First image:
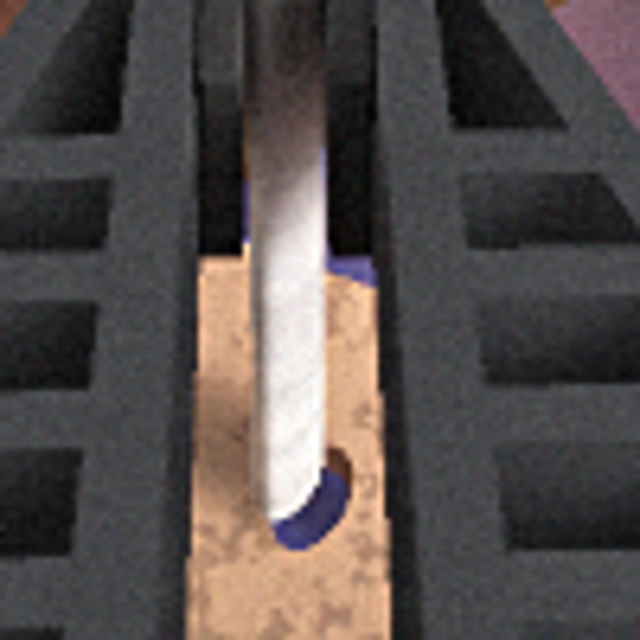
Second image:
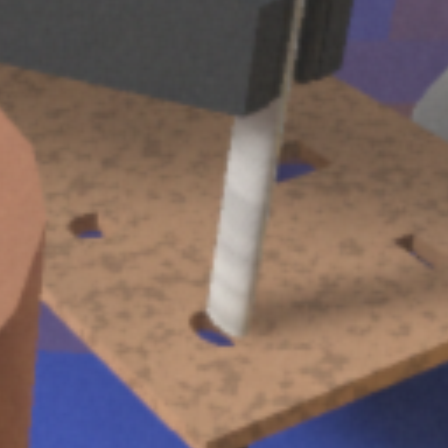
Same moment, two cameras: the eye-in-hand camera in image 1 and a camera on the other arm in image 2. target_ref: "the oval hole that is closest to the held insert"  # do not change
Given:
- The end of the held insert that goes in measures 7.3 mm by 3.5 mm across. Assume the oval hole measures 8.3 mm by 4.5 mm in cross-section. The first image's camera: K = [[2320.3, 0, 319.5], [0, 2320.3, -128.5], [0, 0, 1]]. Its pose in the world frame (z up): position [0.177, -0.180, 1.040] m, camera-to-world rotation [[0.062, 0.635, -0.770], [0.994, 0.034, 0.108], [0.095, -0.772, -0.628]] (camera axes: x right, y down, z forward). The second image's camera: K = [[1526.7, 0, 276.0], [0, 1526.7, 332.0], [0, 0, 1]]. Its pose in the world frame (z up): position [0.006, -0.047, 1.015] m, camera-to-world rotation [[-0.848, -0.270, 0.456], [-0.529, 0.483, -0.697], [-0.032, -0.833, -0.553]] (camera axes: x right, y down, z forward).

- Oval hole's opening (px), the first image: (312, 496)
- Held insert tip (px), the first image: (288, 478)
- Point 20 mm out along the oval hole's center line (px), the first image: (345, 282)
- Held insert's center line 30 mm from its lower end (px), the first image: (285, 84)
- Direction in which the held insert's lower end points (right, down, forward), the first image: [0.00, 0.86, 0.51]
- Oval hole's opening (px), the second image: (214, 328)
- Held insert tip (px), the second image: (228, 320)
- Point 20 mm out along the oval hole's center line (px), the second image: (204, 171)
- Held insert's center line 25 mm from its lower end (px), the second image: (258, 123)
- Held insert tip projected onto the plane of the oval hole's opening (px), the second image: (228, 324)
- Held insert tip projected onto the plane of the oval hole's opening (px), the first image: (287, 484)

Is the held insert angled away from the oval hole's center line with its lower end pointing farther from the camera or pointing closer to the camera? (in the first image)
Closer

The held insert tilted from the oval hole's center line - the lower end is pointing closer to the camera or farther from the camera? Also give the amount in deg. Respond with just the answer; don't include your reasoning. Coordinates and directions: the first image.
Closer, 8°

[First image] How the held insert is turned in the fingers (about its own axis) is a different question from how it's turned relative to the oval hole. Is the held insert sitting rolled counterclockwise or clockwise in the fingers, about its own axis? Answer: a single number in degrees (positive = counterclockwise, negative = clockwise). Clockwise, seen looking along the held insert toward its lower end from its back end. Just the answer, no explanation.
-22

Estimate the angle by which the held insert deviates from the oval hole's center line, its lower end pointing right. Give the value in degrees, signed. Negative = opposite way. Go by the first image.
6
